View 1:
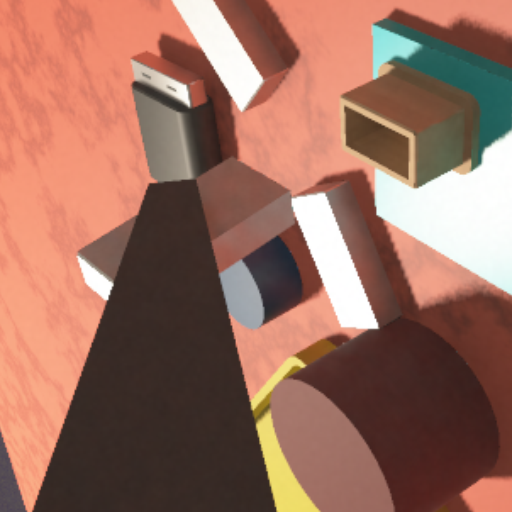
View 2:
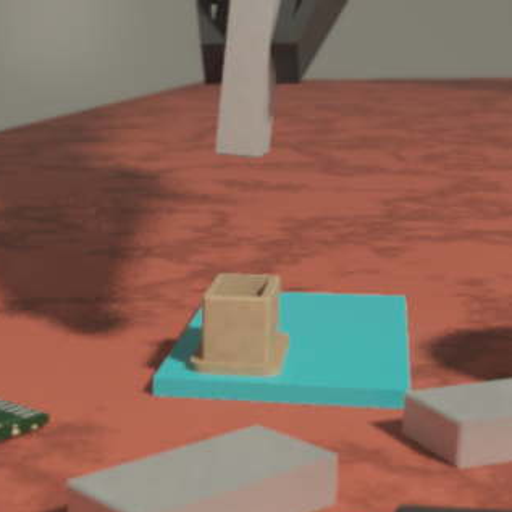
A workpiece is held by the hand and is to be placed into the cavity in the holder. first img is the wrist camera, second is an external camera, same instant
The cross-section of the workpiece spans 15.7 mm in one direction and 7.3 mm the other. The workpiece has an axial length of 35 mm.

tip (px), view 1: (264, 188)
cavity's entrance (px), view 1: (376, 142)
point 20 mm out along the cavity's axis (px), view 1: (291, 184)
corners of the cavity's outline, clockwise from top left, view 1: (344, 105), (409, 138), (408, 180), (345, 145)
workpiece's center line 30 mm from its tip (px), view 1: (128, 275)
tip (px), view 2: (242, 154)
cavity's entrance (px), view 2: (242, 285)
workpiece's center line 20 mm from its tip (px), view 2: (255, 36)
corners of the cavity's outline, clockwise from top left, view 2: (225, 275), (270, 276), (261, 296), (211, 294)
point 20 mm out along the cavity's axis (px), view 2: (244, 176)
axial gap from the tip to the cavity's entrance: 24.1 mm
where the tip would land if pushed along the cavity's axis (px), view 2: (240, 288)
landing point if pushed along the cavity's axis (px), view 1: (367, 137)

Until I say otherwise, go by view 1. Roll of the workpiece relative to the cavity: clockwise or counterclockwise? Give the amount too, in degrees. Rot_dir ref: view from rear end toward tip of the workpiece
clockwise, 1 degree

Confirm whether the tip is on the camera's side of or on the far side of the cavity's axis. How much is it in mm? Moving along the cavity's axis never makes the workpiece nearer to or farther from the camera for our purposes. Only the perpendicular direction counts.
far side, 1.8 mm

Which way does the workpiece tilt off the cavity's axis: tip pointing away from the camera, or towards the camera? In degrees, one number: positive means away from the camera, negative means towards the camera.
-1
